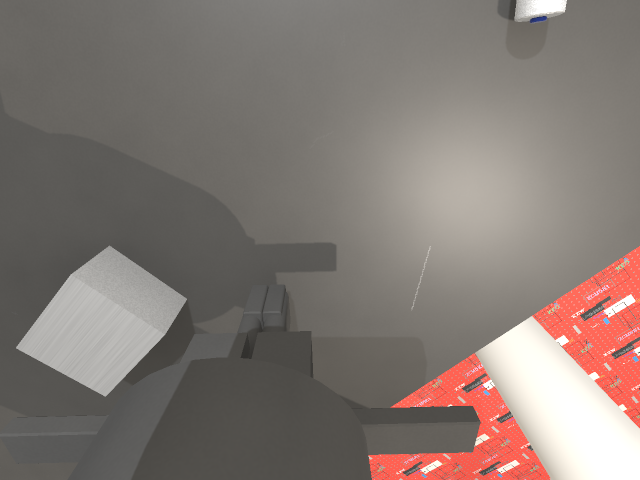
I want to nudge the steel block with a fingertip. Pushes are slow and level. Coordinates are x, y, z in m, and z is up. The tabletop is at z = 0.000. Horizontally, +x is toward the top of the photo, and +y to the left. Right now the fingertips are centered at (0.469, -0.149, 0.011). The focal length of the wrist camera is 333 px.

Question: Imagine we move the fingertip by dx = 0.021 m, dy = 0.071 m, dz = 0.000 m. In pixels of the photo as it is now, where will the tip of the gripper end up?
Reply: (103, 267)

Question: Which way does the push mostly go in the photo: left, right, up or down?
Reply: left

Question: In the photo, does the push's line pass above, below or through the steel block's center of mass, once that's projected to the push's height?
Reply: Above it

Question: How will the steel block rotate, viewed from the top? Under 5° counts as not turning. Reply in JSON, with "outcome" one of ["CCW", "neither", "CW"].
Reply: {"outcome": "CCW"}
